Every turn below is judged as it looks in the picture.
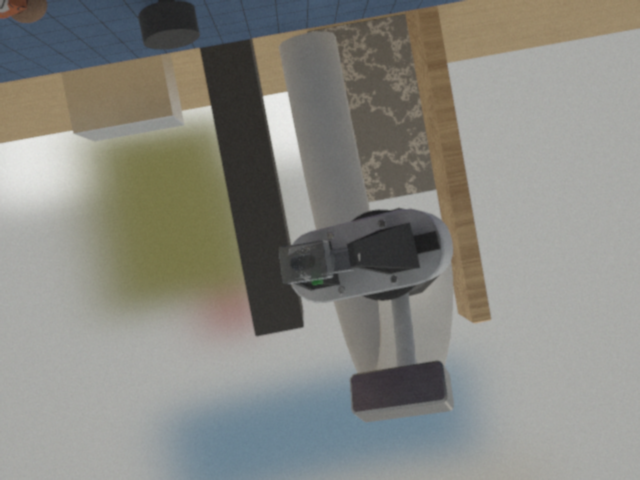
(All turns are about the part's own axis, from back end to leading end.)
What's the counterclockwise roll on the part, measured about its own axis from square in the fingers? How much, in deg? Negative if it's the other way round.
-3.5

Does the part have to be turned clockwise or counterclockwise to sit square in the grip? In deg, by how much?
3.5° counterclockwise
